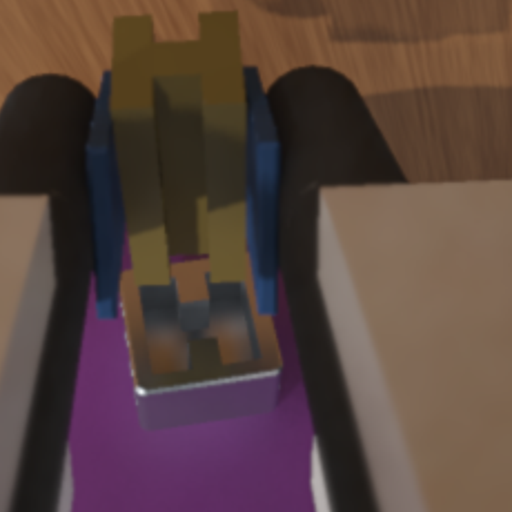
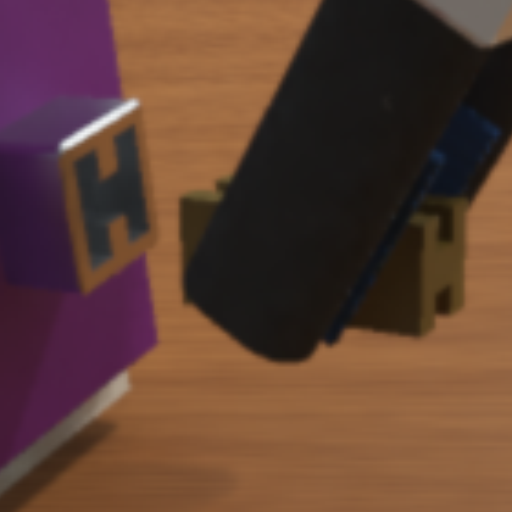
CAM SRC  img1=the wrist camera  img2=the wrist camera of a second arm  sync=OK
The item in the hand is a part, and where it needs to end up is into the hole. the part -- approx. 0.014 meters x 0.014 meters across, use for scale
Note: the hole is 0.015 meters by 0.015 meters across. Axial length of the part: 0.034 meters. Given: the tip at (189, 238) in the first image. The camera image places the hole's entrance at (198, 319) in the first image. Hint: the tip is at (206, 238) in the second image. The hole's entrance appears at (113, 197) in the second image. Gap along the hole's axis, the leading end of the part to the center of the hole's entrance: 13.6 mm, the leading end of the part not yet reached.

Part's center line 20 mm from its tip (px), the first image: (182, 139)
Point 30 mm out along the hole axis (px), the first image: (196, 192)
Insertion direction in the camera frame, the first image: [0.03, 0.67, 0.74]
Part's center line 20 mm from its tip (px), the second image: (344, 255)
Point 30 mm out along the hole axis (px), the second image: (313, 216)
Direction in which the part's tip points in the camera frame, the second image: [-0.89, -0.21, 0.41]
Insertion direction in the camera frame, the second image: [-0.88, -0.19, 0.44]
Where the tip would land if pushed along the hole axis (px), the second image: (119, 229)
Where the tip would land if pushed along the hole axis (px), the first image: (190, 292)

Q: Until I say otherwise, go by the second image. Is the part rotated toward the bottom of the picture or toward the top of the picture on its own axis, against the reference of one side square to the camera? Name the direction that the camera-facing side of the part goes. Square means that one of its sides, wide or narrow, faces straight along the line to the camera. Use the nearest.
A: Down

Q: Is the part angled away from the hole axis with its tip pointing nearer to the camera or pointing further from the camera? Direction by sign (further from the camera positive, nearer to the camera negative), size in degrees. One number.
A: -1.8

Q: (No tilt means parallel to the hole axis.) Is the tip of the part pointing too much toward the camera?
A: Yes

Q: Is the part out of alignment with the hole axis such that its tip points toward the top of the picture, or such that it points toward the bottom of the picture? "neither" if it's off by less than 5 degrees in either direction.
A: neither

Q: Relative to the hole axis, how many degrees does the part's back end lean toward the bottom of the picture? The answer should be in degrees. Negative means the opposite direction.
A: +1.0

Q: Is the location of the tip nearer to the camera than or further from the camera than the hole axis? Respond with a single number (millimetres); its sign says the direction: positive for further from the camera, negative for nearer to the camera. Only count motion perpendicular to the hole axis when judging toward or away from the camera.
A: +2.2

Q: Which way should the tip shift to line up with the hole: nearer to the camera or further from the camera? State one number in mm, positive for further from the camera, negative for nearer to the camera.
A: -2.2

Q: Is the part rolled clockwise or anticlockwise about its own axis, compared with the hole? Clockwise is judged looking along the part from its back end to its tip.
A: Clockwise

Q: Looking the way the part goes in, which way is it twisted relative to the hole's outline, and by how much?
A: Clockwise, 7.8°

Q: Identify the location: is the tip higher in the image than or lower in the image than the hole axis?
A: Lower

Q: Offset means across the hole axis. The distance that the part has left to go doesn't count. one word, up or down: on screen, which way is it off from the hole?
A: down
